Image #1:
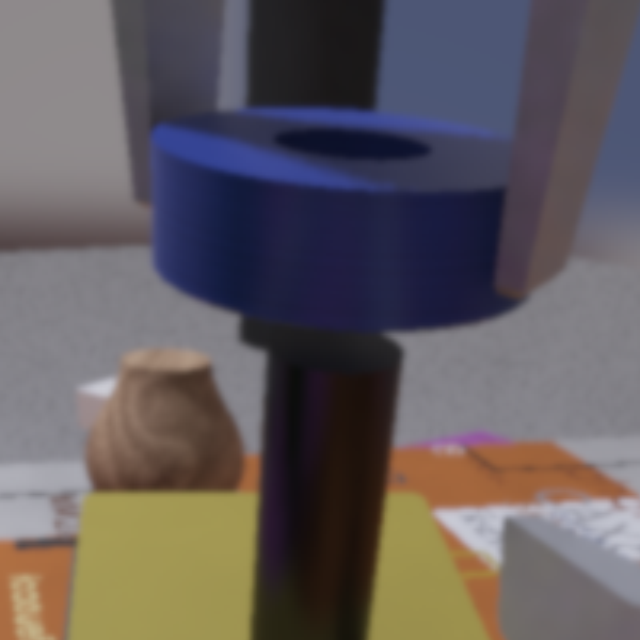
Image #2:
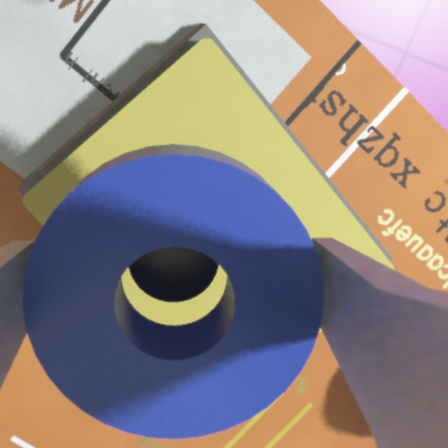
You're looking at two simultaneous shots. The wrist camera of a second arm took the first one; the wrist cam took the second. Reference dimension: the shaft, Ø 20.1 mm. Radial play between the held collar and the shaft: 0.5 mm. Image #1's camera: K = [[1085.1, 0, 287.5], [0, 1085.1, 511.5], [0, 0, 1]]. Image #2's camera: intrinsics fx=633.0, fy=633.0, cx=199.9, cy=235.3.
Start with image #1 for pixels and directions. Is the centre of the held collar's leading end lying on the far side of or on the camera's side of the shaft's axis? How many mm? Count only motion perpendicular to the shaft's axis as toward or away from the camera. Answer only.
0.2 mm to the far side

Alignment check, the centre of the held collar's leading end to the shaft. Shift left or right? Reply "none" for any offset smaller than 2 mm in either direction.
none
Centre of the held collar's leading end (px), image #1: [341, 267]
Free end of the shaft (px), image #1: [335, 347]
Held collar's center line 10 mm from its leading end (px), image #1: [348, 194]
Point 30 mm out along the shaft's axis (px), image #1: [355, 131]
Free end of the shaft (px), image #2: [173, 259]
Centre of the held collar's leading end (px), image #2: [174, 275]
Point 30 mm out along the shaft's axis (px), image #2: [173, 307]
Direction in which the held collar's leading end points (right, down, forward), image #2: [-0.04, -0.24, 0.97]
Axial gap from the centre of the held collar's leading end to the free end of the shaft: 11.7 mm
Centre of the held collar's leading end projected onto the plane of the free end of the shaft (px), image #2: [174, 259]
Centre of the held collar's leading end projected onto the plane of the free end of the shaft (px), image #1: [334, 346]
